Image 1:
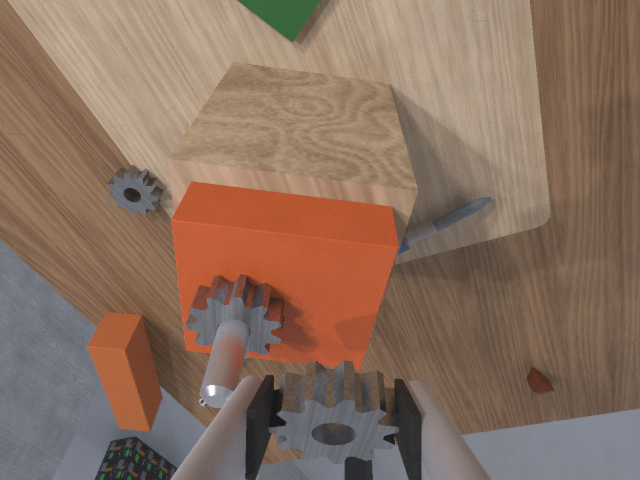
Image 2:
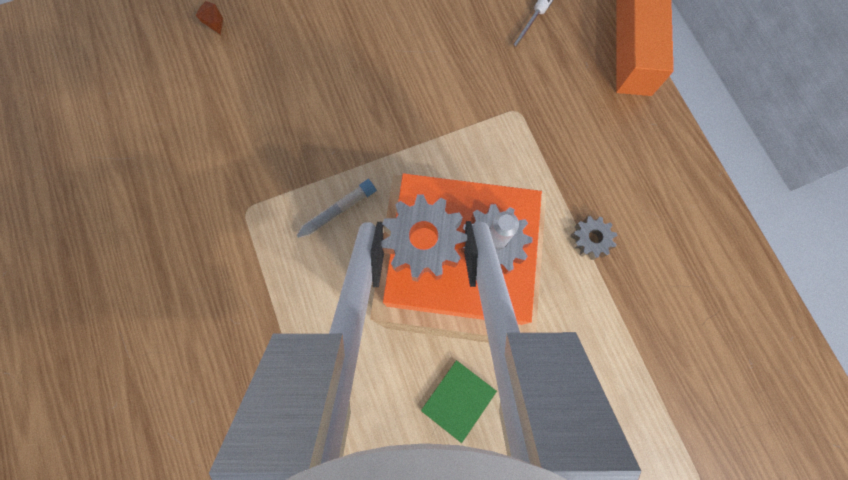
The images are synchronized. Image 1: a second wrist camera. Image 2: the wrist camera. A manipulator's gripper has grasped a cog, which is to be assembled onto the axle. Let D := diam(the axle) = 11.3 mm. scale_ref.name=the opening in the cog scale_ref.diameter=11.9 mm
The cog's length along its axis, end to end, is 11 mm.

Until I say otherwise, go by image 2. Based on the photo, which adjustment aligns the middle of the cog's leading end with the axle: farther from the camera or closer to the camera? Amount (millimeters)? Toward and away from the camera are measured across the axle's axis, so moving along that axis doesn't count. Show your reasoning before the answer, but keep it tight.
Image 2: leading end at [423, 241], axle at [506, 222]
Image 1: leading end at [334, 396], axle at [216, 401]
Let g be the gap along the axis, d the offset away from image 2's camera, and s the offset to the right in image 2
s ≈ -30.8 mm
In image 2 it looks -25.2 mm out along the axis: 0.32 g + 0.92 d + 0.23 s = -25.2
In image 1 it looks -7.0 mm out along the axis: 0.88 g + 0.48 d - 0.03 s = -7.0
Solving: g = 2.1 mm, d = -20.4 mm
Answer: Farther, 20.4 mm

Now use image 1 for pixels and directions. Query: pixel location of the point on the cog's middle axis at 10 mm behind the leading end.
[333, 430]

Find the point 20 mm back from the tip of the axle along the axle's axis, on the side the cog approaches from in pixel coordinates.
[199, 471]

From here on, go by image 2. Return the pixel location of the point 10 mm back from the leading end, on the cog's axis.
[423, 235]

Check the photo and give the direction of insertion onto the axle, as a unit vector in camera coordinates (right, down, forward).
[0.00, 0.23, 0.97]

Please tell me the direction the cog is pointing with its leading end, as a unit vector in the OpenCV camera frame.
[0.00, 0.23, 0.97]

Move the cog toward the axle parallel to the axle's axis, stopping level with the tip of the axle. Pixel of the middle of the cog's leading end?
[423, 242]

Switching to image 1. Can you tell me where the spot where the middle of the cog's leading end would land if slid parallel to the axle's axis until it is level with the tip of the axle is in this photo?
[334, 389]

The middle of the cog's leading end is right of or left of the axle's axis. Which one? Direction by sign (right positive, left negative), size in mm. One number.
34.2

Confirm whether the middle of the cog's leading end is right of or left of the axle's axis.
Right
